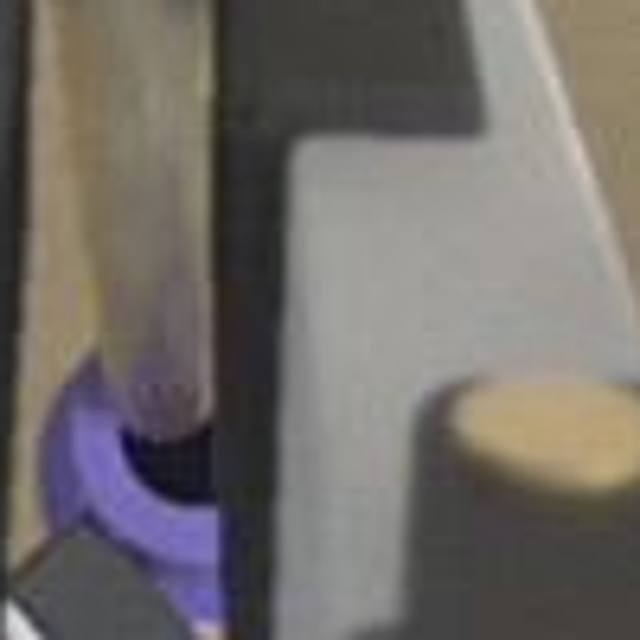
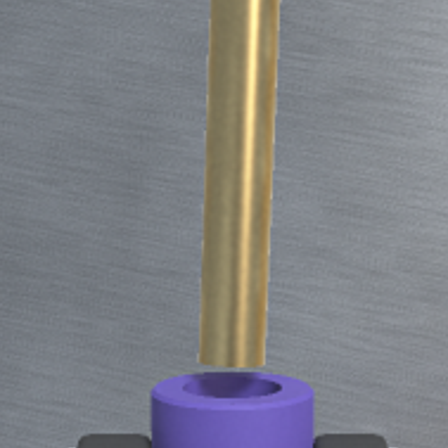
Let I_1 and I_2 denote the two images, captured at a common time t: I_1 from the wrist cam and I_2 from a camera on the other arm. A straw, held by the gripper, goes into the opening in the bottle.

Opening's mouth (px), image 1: (199, 428)
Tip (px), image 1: (161, 385)
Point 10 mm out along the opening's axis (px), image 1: (203, 414)
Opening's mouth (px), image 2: (232, 387)
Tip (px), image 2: (231, 363)
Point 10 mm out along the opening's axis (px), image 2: (232, 279)
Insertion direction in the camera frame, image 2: [0.00, 0.95, 0.32]
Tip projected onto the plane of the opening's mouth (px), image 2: (231, 380)
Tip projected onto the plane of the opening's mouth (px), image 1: (161, 388)
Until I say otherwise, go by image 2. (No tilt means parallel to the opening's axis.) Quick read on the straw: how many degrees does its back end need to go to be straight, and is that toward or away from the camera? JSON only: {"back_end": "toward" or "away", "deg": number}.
{"back_end": "toward", "deg": 5}
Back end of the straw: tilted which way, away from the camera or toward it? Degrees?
Away from the camera, 5°
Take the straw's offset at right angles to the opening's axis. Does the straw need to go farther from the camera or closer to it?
Closer to the camera, by 3 mm.
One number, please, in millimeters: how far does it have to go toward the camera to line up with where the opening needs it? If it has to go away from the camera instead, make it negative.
+3 mm
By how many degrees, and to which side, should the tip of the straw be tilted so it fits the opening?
2° to the right
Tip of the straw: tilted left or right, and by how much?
Left by 2°
